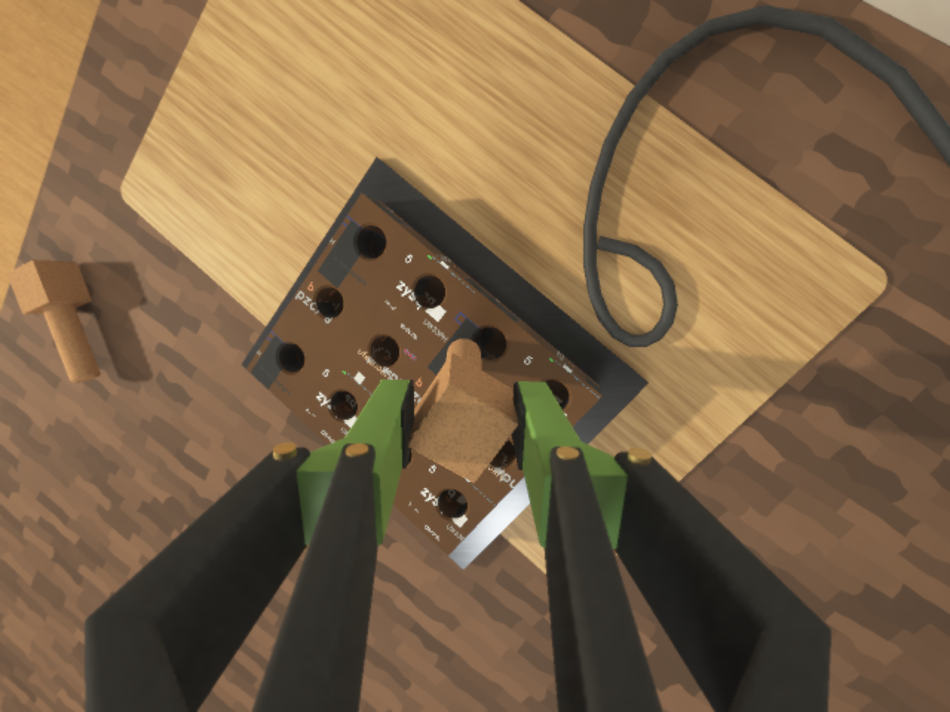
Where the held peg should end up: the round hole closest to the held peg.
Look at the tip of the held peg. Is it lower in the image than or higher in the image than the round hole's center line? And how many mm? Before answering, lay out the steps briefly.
Tip at [463, 353], round hole at [489, 343]
Gap along the axis ≈ 3.8 mm
Pushed straight in, it lands at [465, 352]
Its miss has a component of 9.3 px toward the bottom of the picture
Scale that way ≈ 2.17 px/mm
Offset = 9.3 / 2.17 = 4.3 mm
So: 4.3 mm lower

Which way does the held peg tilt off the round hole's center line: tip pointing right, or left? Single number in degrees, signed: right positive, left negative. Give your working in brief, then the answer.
Tip at [463, 353]
50 mm back along its center line: [463, 399]
If it were straight, that would be at [428, 374]
The difference has a component of 32.5 px right
At about 2.82 px/mm, that's 32.5 / 2.82 = 11.5 mm
Its tail end leans asin(11.5 / 50) = 13° that way, so its tip points left
So: -13

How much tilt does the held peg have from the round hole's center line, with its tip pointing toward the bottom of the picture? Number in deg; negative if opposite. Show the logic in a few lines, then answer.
Tip at [463, 353]
50 mm back along its center line: [463, 399]
If it were straight, that would be at [428, 374]
The difference has a component of 24.8 px toward the bottom of the picture
At about 2.86 px/mm, that's 24.8 / 2.86 = 8.7 mm
Its tail end leans asin(8.7 / 50) = 10° that way, so its tip points toward the top of the picture
So: -10

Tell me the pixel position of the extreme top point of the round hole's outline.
[489, 326]

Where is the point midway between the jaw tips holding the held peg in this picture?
[463, 407]

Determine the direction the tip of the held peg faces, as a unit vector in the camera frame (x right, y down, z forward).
[0.00, -0.31, 0.95]

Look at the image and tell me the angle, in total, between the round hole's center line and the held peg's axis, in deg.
17
